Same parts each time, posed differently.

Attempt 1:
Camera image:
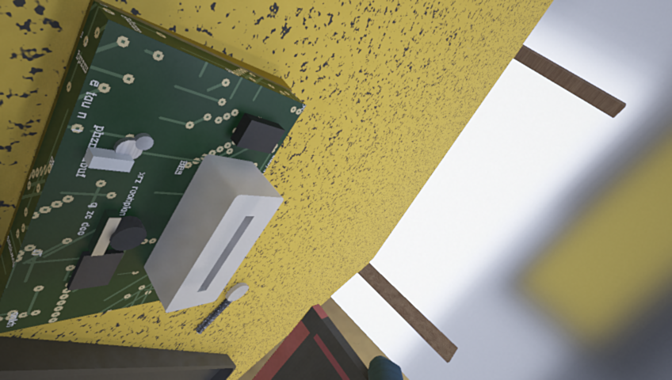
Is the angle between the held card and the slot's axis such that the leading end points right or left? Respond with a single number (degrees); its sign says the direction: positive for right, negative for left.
0

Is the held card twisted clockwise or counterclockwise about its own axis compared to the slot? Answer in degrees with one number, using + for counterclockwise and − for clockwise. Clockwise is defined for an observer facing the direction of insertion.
0
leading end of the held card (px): [282, 344]
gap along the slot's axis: 24.4 mm

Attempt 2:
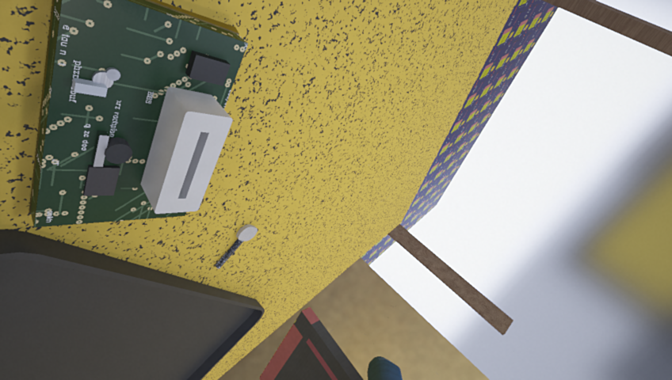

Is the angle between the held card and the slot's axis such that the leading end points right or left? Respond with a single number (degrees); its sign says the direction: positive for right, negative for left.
-1

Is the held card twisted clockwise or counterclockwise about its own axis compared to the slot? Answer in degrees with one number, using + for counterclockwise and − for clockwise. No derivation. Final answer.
4
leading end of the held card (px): [282, 344]
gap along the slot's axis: 60.1 mm

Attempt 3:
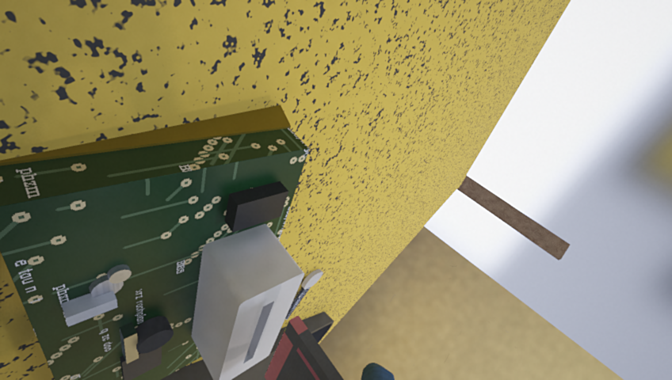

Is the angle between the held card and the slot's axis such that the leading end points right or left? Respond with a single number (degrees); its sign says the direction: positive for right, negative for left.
0

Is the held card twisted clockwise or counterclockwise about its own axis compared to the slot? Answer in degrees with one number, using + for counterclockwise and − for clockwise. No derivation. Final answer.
1
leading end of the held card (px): [279, 348]
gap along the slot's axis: 5.6 mm

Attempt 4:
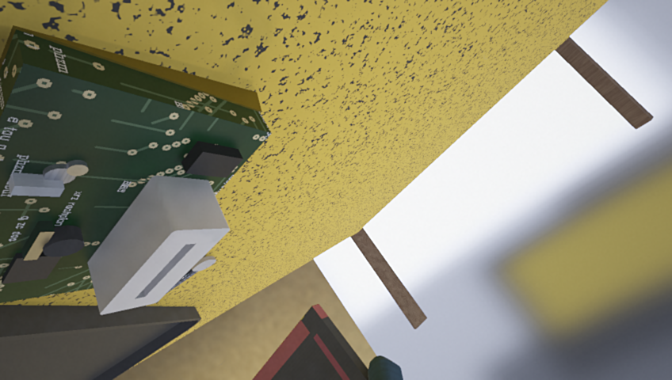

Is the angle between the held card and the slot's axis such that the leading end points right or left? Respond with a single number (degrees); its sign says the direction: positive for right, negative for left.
-8

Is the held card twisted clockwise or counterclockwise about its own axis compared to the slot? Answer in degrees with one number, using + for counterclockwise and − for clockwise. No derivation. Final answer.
0
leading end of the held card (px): [282, 344]
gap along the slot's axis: 27.4 mm

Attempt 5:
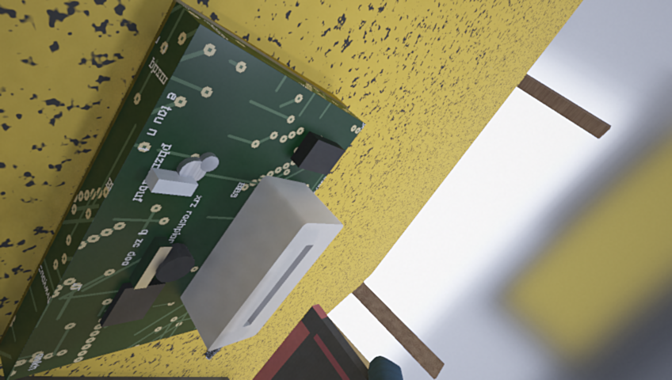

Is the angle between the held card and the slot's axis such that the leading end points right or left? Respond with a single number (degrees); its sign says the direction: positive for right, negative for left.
0

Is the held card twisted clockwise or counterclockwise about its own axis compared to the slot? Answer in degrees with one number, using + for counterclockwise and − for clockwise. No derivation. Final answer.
3
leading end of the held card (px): [282, 344]
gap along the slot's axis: 9.1 mm

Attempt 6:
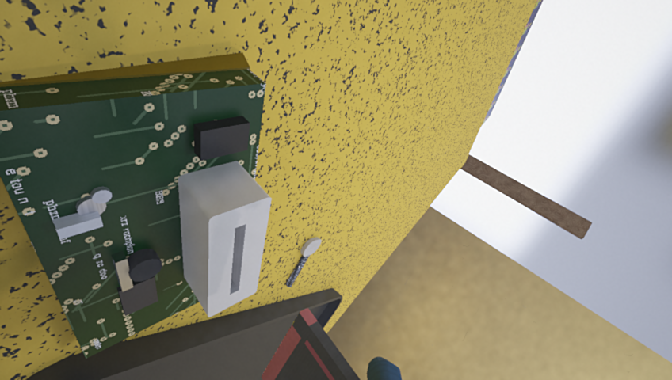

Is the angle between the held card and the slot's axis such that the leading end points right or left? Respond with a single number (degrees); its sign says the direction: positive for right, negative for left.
2

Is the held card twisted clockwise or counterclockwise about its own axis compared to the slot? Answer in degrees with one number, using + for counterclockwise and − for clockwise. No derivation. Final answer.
-11
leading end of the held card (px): [282, 344]
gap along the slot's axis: 21.7 mm

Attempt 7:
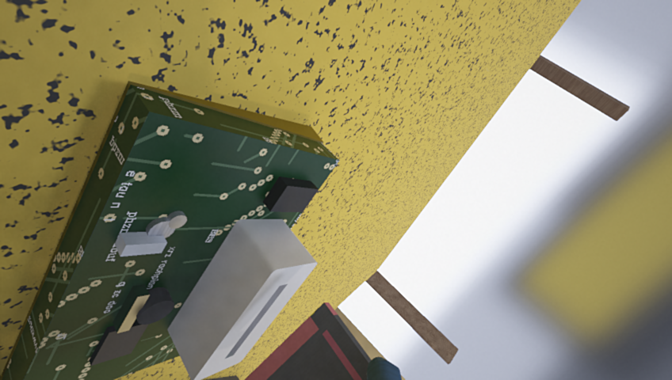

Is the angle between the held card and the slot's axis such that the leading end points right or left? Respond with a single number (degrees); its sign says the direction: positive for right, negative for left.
1

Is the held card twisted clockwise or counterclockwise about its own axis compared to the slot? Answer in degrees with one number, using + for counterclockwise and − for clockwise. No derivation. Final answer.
-16
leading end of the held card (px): [283, 342]
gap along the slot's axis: 8.5 mm

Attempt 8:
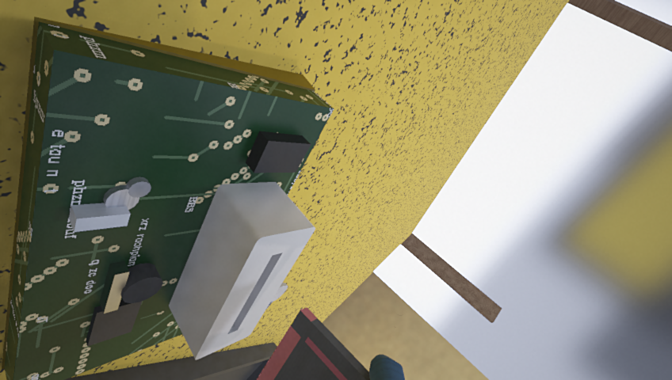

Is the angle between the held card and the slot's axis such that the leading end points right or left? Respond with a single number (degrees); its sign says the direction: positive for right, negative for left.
-7

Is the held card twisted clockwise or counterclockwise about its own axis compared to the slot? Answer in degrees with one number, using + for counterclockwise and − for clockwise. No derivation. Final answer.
-9
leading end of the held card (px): [274, 353]
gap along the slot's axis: 10.1 mm
